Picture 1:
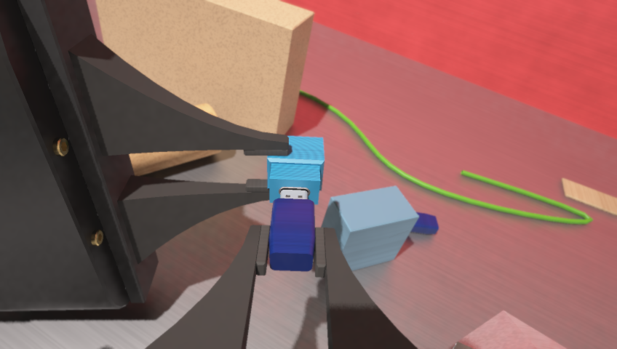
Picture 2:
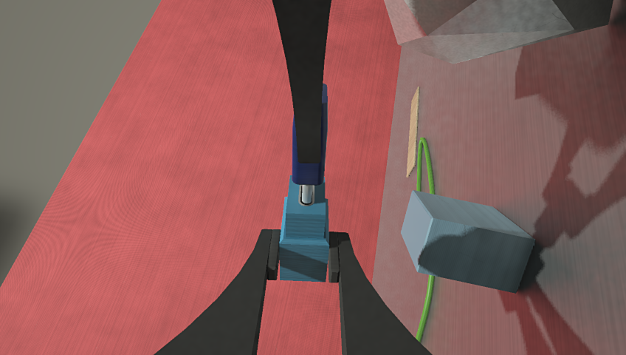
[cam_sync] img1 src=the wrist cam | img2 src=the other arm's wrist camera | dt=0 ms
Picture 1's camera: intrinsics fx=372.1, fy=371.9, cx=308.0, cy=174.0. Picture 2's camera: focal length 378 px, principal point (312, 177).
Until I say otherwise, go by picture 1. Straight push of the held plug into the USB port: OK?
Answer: Yes. It's lined up and straight, so push it straight in.
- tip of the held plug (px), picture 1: (294, 192)
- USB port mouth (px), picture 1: (294, 192)
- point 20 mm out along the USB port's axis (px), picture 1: (292, 239)
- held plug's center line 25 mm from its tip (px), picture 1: (291, 254)
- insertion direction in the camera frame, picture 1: [0.00, -0.59, 0.80]
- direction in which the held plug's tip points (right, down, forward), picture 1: [0.00, -0.59, 0.80]
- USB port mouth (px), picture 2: (306, 193)
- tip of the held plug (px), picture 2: (307, 193)
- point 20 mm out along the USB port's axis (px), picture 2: (309, 124)
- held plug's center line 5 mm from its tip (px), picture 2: (307, 177)
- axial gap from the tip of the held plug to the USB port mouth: 0.2 mm
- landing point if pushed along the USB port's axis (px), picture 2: (307, 194)
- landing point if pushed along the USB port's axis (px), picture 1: (294, 192)
